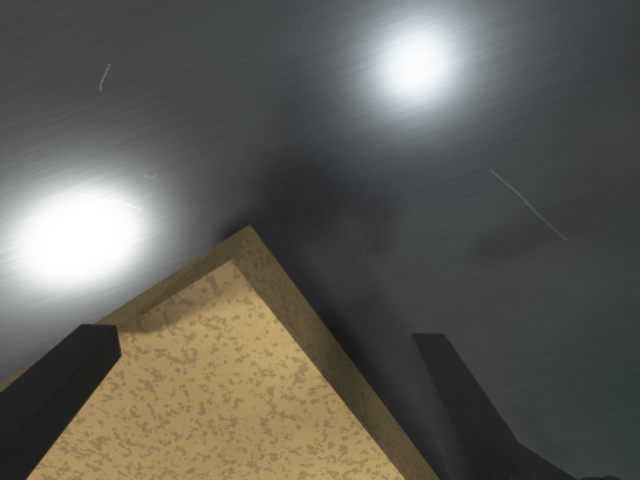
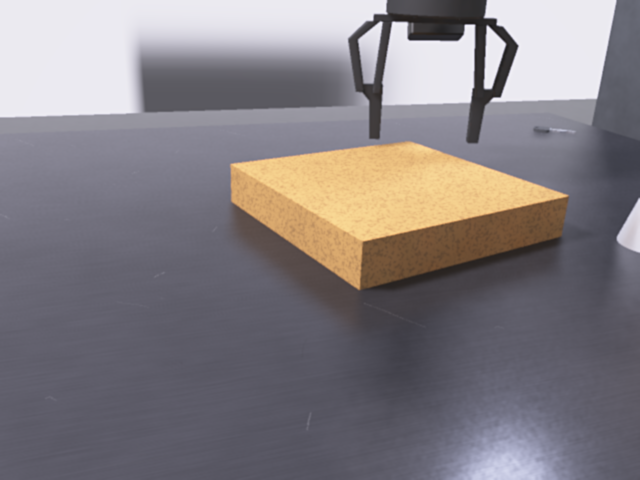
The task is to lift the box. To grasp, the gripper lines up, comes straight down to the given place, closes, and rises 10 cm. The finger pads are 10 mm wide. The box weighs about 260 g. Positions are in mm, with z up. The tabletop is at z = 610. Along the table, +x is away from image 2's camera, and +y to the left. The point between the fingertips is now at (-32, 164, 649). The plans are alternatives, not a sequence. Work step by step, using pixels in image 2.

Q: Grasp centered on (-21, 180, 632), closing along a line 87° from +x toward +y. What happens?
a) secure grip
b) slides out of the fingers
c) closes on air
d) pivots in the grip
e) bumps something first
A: Open fingertips: (360, 151) and (445, 155)
Their height above the table: 22 mm
Way in: clear.
The fingers overlap it by 9 mm from their tips.
They meet a corner or a slope.
That's too steep for friction to hold.
Answer: b

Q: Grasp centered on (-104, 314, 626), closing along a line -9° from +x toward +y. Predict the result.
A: Open fingertips: (236, 197) and (262, 169)
Their height above the table: 16 mm
Way in: clear.
The fingers overlap it by 16 mm from their tips.
They meet a corner or a slope.
That's too steep for friction to hold.
Answer: It slips out as the fingers close.

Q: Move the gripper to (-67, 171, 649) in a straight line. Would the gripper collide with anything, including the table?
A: Path of the gripper's tip: (422, 139) to (421, 149)
Height above the table: 39 mm to 39 mm
Nothing is in the way.
Answer: No
